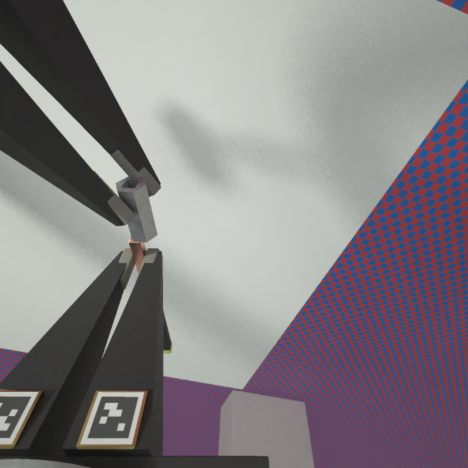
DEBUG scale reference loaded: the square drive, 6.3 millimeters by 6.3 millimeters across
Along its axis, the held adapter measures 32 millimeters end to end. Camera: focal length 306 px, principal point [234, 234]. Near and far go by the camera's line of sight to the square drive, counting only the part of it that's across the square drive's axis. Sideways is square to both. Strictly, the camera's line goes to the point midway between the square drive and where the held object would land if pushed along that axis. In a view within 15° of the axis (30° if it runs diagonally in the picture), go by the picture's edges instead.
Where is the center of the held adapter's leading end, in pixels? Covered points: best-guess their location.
[144, 234]

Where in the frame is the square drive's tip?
[135, 237]

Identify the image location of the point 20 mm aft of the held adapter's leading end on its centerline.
[136, 204]

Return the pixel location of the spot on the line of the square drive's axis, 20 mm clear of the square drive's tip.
[126, 208]

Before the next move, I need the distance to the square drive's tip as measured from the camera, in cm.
17.7 cm

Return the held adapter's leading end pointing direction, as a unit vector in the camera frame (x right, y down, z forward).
[0.01, 0.75, 0.66]

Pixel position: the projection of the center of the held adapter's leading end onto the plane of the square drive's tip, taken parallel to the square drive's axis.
[145, 237]

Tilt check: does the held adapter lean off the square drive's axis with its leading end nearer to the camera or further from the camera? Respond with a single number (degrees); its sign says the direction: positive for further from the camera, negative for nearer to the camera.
-1

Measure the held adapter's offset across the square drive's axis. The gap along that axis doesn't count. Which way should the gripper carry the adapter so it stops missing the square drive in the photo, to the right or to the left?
It should carry it to the left.

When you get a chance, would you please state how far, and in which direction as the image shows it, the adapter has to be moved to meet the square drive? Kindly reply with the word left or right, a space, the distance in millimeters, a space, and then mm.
left 5.1 mm

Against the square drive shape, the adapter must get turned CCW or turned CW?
CCW
